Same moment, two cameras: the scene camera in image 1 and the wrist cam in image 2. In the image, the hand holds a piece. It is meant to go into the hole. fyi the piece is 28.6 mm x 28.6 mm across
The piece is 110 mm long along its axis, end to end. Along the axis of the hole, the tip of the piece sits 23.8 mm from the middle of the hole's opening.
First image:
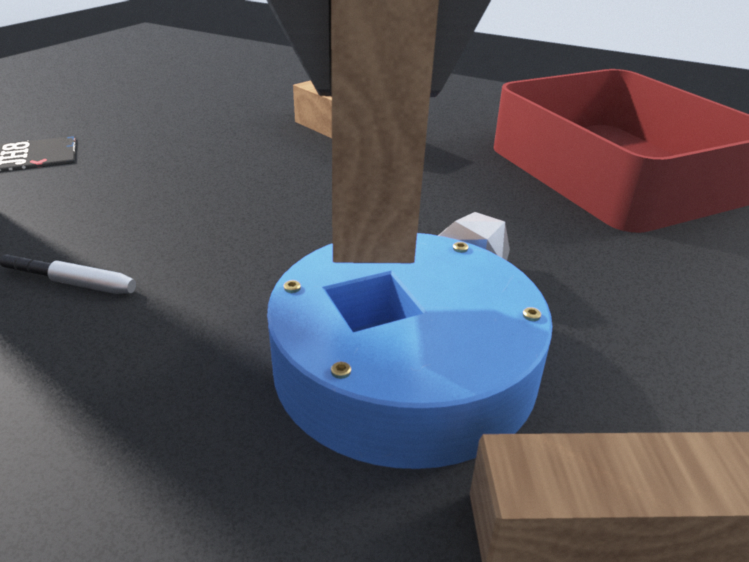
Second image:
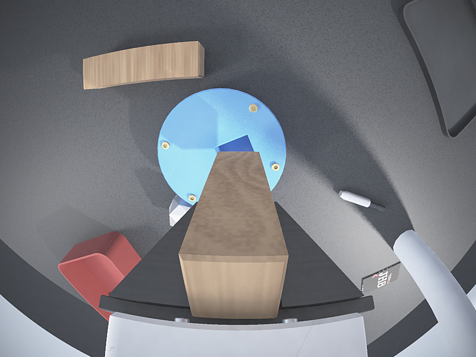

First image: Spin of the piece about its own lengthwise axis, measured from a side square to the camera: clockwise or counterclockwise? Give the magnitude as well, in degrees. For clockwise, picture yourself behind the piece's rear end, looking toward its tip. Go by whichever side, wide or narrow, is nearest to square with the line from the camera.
counterclockwise, 3 deg
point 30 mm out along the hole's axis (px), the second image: (237, 170)
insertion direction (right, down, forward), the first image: [-0.02, 0.82, 0.57]
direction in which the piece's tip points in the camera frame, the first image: [-0.04, 0.81, 0.59]
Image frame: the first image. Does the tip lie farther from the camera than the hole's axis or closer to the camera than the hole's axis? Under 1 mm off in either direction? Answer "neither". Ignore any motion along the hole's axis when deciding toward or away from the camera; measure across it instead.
farther
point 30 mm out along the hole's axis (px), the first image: (374, 232)
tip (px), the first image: (372, 243)
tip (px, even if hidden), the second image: (238, 170)
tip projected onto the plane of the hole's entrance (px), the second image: (238, 160)
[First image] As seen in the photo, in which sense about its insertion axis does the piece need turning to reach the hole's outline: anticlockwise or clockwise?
anticlockwise
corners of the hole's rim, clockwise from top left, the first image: (324, 287), (390, 272), (423, 311), (353, 330)
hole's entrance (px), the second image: (237, 157)
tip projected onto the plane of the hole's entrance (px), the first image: (370, 295)
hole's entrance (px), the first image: (373, 299)
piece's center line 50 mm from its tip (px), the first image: (377, 110)
